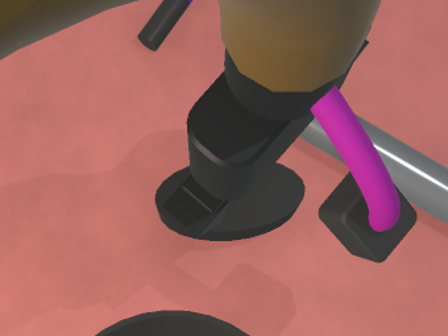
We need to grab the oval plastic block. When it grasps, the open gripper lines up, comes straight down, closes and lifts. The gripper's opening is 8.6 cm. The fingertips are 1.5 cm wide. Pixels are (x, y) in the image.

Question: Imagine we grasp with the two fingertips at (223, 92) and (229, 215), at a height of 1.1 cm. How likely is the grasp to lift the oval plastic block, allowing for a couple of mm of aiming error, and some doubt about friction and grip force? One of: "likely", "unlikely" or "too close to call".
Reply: unlikely
